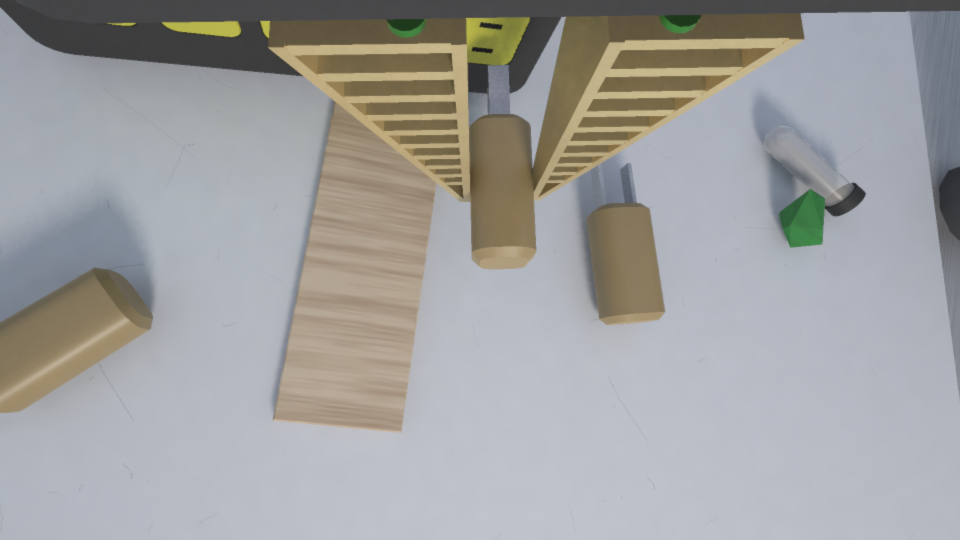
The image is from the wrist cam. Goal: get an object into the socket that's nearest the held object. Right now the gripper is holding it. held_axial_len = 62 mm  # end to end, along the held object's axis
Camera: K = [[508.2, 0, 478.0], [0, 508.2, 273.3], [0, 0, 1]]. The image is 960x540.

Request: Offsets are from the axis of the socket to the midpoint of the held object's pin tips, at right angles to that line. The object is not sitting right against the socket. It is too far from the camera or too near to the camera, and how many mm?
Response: Too near to the camera, by 1 mm.
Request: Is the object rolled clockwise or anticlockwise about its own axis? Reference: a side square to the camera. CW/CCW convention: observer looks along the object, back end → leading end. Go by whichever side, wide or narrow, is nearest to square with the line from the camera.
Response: clockwise
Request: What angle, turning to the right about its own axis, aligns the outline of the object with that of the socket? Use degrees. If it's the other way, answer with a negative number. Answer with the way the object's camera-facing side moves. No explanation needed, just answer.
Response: 11.6
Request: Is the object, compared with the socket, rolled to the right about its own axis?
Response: no
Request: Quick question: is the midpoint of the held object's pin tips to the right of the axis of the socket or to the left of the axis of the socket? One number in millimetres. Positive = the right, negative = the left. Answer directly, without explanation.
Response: 3
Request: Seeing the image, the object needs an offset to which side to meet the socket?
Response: The left
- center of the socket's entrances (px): (486, 38)
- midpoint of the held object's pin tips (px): (497, 77)
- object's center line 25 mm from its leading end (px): (499, 149)
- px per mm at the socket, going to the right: 3.0
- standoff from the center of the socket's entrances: 15 mm
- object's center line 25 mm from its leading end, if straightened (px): (499, 149)
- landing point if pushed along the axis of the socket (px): (495, 36)
